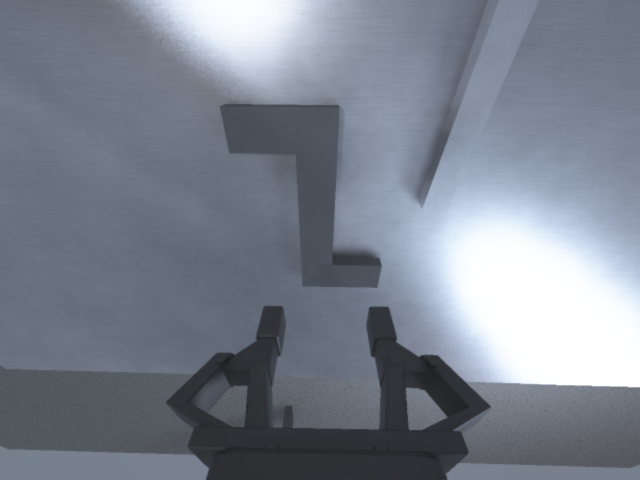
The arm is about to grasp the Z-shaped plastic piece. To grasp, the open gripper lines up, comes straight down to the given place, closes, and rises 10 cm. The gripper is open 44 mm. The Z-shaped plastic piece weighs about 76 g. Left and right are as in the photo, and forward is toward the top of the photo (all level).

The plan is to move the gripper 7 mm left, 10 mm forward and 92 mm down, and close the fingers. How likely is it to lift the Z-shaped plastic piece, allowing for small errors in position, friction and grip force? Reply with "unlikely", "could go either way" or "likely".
likely

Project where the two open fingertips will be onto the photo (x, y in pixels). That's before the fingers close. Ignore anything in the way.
(290, 215) and (344, 215)

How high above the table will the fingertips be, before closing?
7 mm

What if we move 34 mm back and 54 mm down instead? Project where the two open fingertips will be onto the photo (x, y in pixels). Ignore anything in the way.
(297, 286) and (353, 287)

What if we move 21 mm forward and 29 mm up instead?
(270, 345) and (384, 346)
